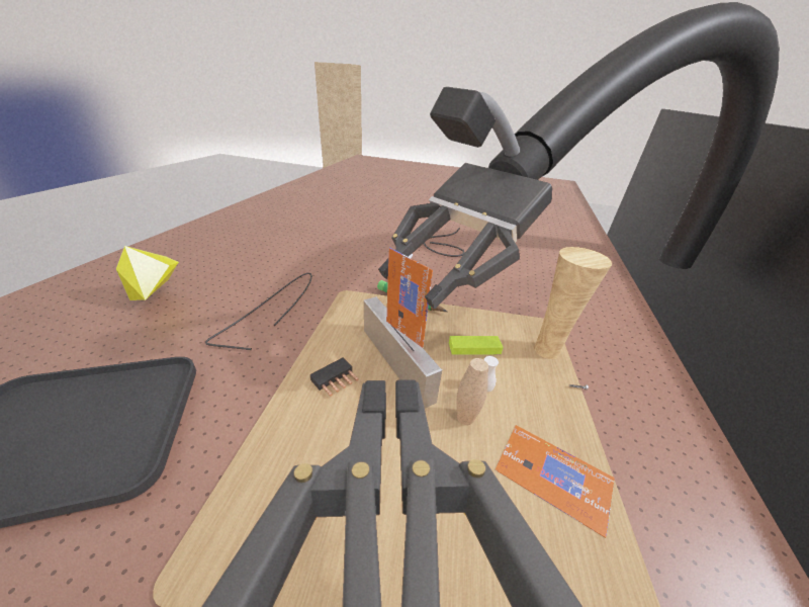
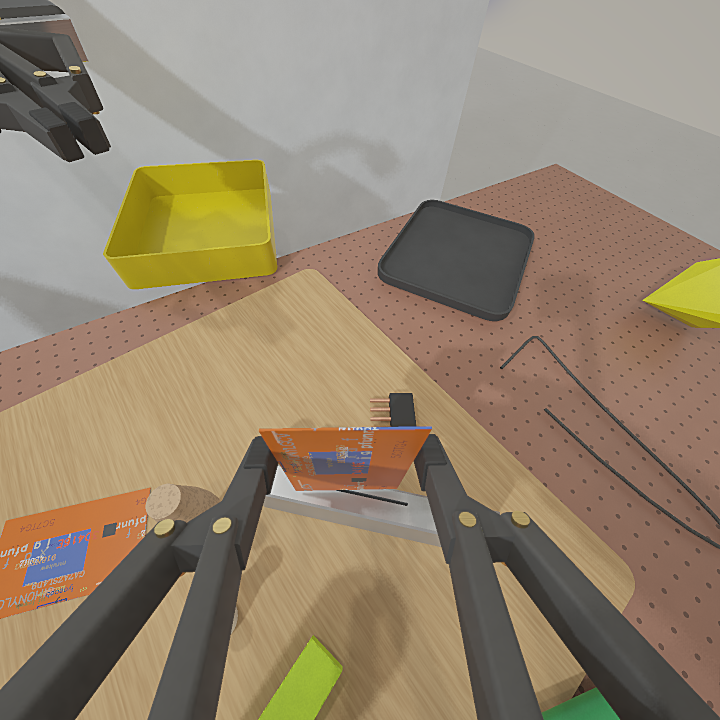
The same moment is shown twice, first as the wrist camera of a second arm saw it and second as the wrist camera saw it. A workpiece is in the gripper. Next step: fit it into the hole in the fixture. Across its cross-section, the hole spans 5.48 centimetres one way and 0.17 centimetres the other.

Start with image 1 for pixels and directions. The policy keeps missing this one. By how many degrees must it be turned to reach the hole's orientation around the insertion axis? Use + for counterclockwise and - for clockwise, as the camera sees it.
-12.8°

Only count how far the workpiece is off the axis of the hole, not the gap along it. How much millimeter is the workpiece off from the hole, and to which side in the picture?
4 mm to the right

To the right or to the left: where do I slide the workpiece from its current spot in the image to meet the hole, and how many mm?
To the left, 4 mm

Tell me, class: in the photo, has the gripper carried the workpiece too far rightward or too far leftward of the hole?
It has carried it too far rightward.

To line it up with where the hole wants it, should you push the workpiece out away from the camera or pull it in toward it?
Push out

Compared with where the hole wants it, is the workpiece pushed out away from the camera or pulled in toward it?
Pulled in

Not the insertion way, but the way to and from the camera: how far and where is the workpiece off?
5 mm too close to the camera
